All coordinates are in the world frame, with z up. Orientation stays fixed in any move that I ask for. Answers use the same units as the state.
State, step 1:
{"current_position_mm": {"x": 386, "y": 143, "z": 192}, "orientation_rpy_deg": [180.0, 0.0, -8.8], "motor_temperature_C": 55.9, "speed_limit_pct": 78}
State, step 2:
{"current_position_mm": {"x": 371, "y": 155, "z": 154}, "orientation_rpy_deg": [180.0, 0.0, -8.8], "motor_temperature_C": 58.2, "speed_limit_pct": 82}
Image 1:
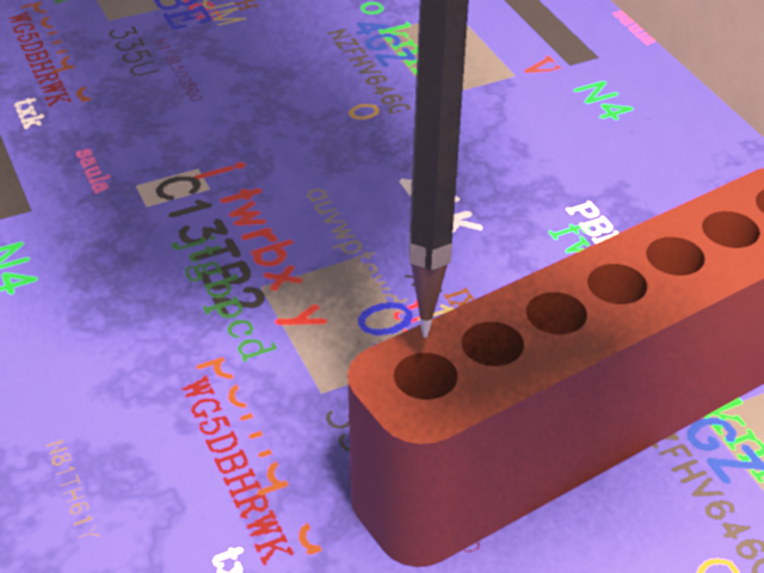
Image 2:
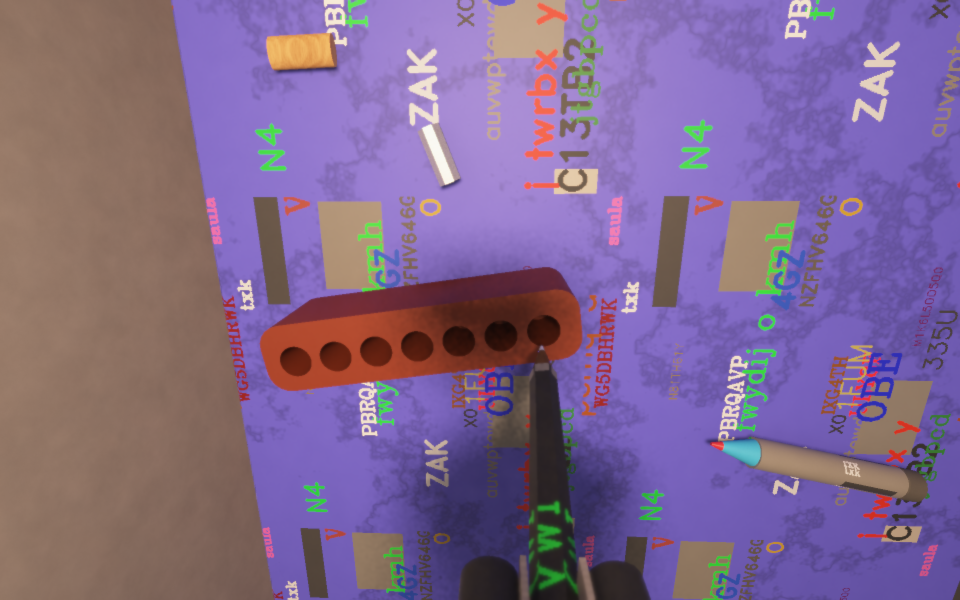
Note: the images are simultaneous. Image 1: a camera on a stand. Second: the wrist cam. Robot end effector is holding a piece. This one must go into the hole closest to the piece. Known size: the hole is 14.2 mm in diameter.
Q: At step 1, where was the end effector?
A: {"x": 386, "y": 143, "z": 192}
